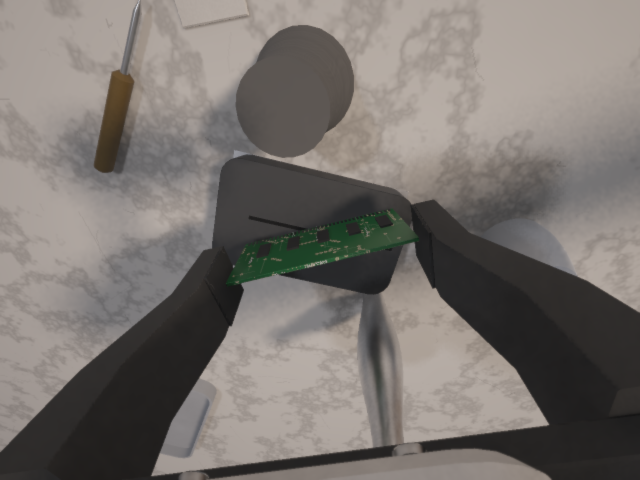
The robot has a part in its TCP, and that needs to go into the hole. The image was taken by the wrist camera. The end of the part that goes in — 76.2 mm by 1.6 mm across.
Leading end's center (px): (318, 227)
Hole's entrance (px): (321, 233)
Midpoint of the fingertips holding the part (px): (320, 250)
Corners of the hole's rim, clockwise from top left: (251, 215), (390, 247), (389, 250), (250, 219)
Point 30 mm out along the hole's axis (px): (320, 256)
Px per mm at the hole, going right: 1.9
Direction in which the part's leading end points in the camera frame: [-0.03, -0.36, 0.93]
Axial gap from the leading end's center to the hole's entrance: 0.0029 m
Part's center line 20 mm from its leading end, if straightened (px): (317, 241)
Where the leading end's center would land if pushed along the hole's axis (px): (318, 226)

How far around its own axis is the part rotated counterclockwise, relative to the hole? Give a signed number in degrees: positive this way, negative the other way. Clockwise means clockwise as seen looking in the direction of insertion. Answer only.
27

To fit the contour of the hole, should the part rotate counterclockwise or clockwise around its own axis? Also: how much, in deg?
27° clockwise

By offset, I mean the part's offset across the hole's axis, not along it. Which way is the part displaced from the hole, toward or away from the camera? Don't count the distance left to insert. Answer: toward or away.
toward

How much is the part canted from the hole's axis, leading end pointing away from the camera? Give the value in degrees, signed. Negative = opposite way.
-1

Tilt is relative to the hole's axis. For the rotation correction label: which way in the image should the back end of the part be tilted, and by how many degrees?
Left, 3°

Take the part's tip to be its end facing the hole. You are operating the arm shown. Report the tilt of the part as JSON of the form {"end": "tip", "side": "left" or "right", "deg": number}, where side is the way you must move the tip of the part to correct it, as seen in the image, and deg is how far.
{"end": "tip", "side": "right", "deg": 3}
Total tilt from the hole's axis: 3°
